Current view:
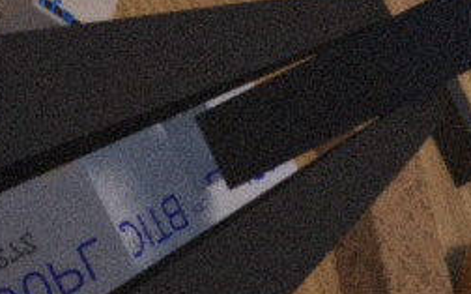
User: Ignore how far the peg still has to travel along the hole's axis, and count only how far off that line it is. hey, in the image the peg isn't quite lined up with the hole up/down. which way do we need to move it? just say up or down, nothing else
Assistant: up
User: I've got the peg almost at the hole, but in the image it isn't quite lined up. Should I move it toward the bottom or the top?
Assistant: top
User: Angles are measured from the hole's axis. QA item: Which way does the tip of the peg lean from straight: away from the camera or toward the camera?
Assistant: The tip leans 2° toward the camera.
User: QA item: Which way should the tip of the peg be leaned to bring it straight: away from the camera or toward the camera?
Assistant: The tip should be leaned 2° away from the camera.
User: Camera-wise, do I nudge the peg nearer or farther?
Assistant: farther
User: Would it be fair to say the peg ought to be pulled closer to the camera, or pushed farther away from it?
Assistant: pushed
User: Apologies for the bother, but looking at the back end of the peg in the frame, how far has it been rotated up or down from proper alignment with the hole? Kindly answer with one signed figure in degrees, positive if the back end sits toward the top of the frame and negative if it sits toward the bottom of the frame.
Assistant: -2°
